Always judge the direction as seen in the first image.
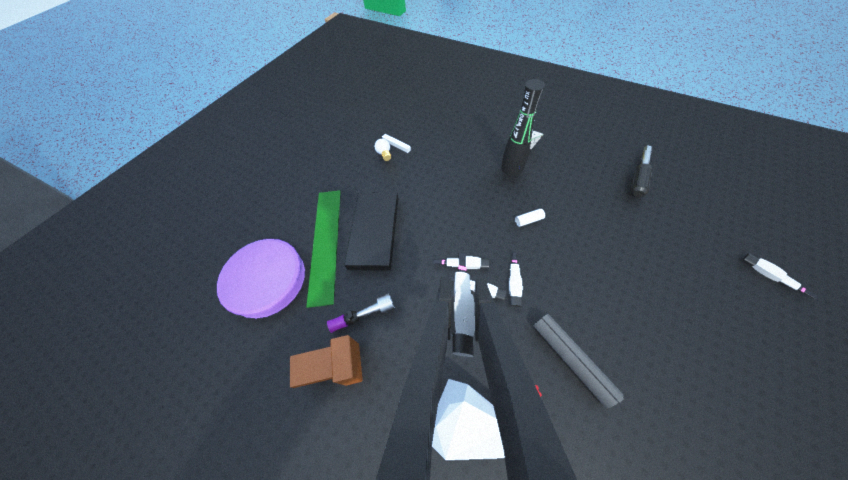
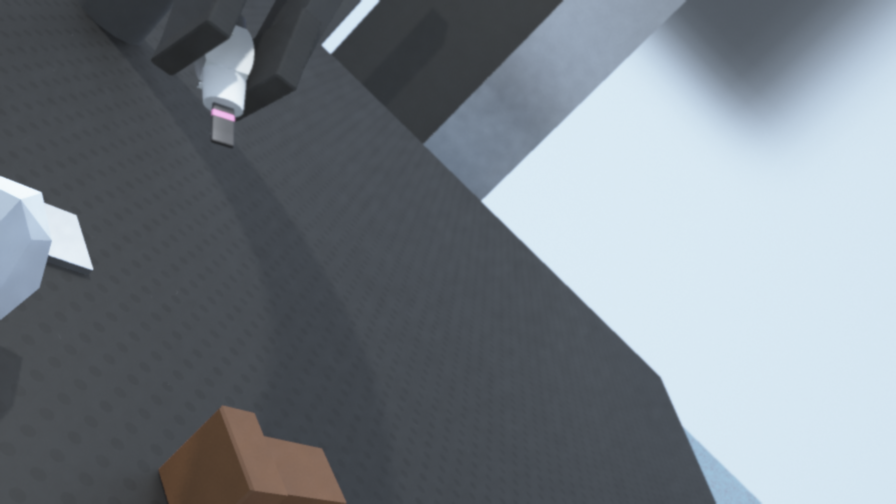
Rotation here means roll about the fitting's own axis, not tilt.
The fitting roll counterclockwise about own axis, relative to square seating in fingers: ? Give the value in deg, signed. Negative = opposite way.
-20.2

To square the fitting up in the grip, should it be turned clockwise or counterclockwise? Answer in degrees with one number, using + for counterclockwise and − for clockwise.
20.2
